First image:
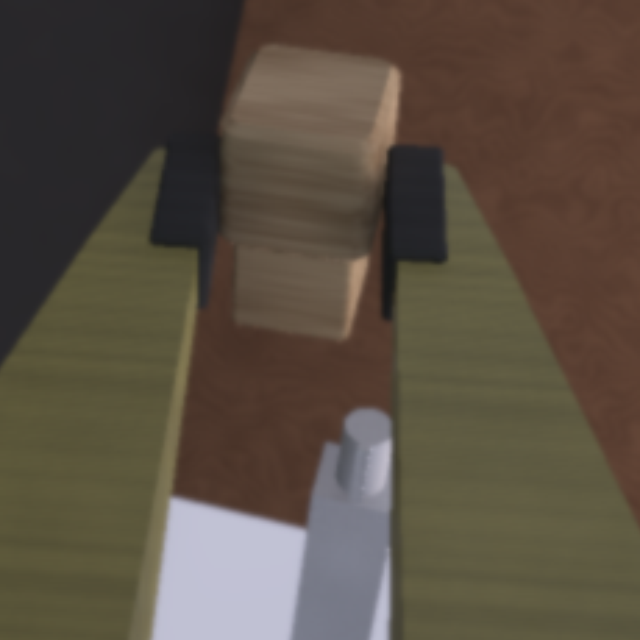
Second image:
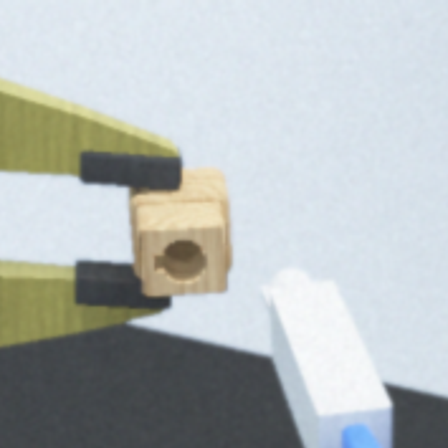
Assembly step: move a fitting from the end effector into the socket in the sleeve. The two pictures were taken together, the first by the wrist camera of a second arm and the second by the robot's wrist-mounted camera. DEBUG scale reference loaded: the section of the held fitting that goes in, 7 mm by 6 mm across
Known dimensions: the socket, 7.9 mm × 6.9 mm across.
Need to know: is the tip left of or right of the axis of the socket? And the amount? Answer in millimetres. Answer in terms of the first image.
9 mm right
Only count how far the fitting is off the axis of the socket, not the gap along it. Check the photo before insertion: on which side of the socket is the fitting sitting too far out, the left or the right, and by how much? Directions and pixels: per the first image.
The right, 9 mm
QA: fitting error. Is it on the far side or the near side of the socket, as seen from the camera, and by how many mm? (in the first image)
Far side, 13 mm
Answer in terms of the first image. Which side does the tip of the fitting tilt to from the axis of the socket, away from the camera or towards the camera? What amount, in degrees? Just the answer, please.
5.3 degrees towards
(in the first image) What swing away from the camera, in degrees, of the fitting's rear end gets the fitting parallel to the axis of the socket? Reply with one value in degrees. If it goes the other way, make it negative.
-5.3
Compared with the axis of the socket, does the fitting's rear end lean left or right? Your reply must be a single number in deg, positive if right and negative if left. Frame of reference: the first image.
-2.9
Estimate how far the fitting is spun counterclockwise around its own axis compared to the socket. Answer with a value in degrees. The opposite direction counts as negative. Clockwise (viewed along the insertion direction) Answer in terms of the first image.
0.6
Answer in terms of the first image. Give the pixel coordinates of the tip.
[369, 426]
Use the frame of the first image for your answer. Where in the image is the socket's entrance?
[300, 292]
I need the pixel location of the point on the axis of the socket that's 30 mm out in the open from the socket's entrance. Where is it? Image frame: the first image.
[287, 503]
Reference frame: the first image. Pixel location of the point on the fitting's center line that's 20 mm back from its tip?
[350, 532]
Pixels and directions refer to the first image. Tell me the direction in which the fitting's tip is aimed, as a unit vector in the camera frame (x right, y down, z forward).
[0.05, -0.76, -0.65]
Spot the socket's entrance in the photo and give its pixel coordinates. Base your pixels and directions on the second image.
[183, 261]
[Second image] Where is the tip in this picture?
[289, 288]
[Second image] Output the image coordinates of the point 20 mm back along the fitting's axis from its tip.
[317, 356]
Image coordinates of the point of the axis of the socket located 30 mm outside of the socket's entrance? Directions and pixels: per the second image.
[191, 341]
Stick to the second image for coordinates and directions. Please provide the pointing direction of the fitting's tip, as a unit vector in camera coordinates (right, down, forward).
[-0.19, -0.61, 0.77]
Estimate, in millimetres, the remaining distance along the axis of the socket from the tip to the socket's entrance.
30 mm
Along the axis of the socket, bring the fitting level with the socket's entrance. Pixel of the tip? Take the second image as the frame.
[271, 214]
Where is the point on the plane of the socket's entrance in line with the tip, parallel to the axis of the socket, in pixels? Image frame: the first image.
[389, 223]
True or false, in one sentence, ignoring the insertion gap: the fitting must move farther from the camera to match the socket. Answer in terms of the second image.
True, it must move farther from the camera.
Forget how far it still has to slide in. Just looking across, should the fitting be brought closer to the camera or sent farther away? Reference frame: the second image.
farther away
